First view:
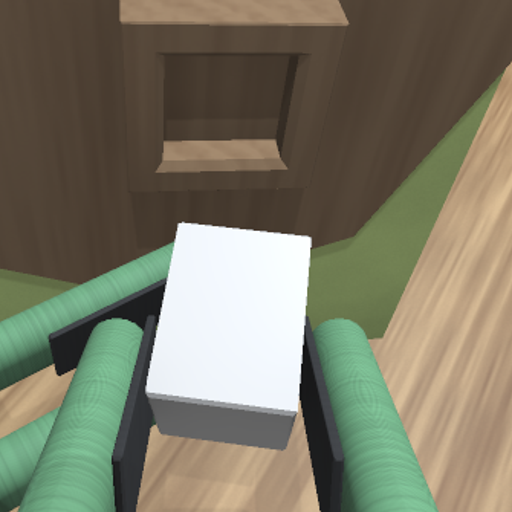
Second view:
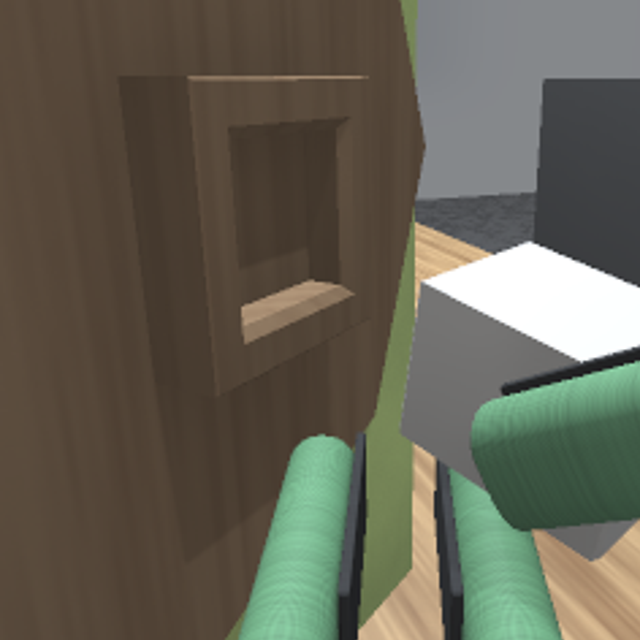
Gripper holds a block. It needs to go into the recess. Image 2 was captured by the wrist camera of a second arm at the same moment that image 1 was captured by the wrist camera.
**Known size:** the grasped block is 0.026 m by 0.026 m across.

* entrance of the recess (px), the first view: (228, 116)
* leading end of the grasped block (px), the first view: (243, 259)
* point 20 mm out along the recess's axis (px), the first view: (240, 177)
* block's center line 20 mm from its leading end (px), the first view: (231, 348)
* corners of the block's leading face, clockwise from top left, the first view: (182, 222), (307, 236), (296, 292), (189, 279)
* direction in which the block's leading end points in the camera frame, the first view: [0.13, -0.85, 0.51]
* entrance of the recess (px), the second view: (301, 223)
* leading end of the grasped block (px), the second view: (462, 334)
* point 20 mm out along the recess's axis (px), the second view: (406, 235)
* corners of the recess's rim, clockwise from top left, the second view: (238, 140), (345, 129), (349, 286), (251, 328)
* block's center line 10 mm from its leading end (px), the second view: (513, 361)
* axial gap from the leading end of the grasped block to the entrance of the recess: 29.5 mm
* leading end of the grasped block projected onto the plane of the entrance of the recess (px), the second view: (308, 307)
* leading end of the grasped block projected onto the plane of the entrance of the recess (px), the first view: (227, 166)

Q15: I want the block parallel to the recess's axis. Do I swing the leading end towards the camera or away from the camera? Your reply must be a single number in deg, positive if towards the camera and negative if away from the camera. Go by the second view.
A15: 9.7

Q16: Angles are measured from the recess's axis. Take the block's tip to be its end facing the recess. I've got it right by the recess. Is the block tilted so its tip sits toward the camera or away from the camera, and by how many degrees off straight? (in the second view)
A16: Tip away from the camera, 9.7°

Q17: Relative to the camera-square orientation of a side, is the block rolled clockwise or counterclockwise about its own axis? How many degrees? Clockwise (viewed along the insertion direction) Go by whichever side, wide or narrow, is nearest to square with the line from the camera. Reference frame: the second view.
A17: 33.4 deg counterclockwise

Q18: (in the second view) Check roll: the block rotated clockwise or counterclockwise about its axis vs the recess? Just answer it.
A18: counterclockwise

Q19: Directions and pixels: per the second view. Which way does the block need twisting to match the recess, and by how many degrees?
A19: Clockwise, 4.8°

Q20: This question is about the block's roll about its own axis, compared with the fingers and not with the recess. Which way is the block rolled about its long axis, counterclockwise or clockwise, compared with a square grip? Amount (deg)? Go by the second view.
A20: 0.1 deg counterclockwise

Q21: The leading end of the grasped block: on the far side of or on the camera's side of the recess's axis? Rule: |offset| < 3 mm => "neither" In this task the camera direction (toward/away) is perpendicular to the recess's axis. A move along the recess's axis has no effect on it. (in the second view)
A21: far side

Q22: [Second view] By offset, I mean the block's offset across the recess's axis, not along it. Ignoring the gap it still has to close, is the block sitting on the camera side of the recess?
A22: No

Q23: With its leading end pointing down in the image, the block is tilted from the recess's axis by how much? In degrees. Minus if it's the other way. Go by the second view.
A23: -15.4

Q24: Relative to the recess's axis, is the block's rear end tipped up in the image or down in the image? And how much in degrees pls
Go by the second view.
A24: 15.4 deg down

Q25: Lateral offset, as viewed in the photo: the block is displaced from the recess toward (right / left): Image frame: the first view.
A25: Left

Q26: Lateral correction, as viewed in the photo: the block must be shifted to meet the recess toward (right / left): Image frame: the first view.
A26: Right
